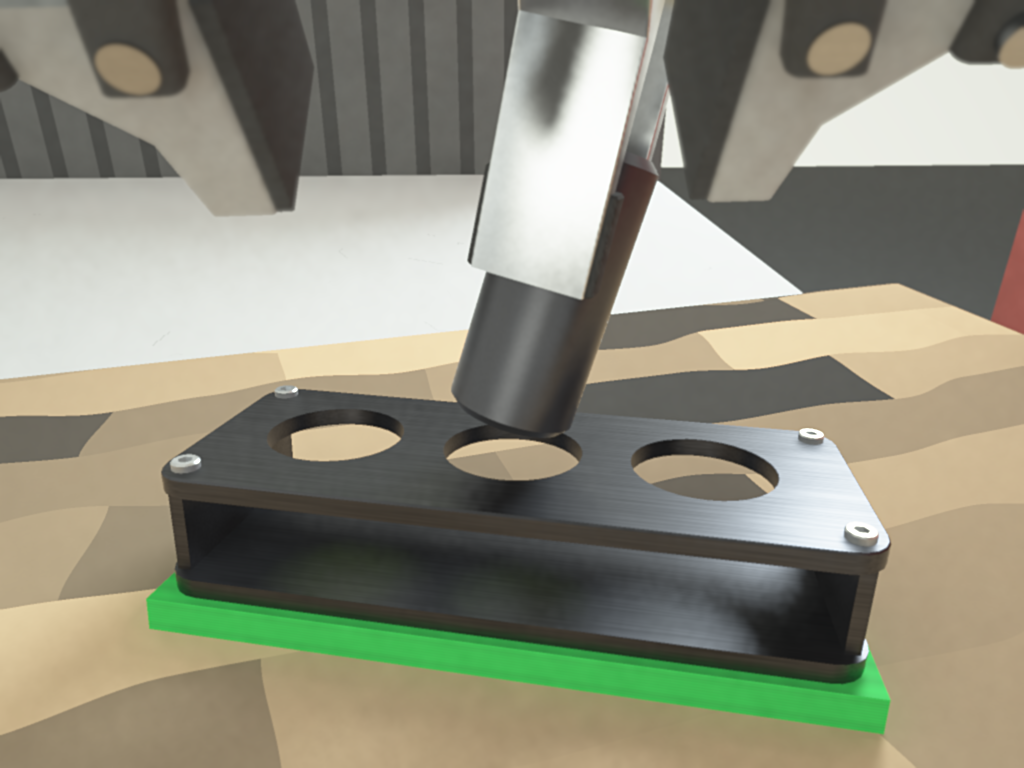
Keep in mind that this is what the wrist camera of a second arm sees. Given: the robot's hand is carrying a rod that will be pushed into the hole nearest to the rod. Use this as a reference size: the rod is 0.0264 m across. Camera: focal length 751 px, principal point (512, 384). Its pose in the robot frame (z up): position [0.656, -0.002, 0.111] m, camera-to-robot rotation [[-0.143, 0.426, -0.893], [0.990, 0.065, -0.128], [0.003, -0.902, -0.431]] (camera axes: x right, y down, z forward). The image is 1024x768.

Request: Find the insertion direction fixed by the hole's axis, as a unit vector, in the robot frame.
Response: [0.12, 0.00, -0.99]
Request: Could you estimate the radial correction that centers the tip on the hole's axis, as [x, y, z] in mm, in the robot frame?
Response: [-4.2, 0.5, -0.5]
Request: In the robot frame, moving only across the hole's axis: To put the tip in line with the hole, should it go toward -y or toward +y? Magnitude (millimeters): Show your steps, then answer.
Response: Move to the right ≈ 1.1 mm, along [-0.13, 0.99, -0.02]
Move away from the viewer ≈ 4.1 mm, along [-0.98, -0.13, -0.12]
y: 1.1 × 0.99 + 4.1 × -0.13 = 0.6 mm
Answer: 0.6 mm +y
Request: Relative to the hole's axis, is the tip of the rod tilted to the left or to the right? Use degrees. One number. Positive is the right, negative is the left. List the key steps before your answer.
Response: Tip at (508, 414)
20 mm back along its center line: (537, 324)
If it were straight, that would be at (510, 321)
The difference has a component of 27.0 px to the right
At about 4.94 px/mm, that's 27.0 / 4.94 = 5.5 mm
Its back end leans asin(5.5 / 20) = 16° that way, so its tip points to the left
Answer: -16
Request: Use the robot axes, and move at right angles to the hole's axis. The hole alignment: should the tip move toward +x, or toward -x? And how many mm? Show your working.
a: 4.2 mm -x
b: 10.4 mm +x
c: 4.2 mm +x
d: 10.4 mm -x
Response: Move to the right ≈ 1.1 mm, along [-0.13, 0.99, -0.02]
Move away from the viewer ≈ 4.1 mm, along [-0.98, -0.13, -0.12]
x: 1.1 × -0.13 + 4.1 × -0.98 = -4.2 mm
Answer: a
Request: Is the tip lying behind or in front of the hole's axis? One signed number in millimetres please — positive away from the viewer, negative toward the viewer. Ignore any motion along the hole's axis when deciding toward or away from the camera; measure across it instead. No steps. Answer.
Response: -4.1
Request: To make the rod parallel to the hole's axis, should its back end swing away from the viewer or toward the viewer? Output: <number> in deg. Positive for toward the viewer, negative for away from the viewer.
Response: 3
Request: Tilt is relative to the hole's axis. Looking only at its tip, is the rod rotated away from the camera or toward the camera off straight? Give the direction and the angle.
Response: Toward the camera, 3°
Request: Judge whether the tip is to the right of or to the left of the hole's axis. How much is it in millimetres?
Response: 1.1 mm left
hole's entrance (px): (512, 449)
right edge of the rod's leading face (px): (559, 429)
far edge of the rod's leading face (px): (508, 398)
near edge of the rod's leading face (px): (508, 432)
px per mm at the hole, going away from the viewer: 1.9
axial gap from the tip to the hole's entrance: 9.8 mm
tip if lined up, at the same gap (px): (514, 407)
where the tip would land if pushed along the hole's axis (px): (507, 456)
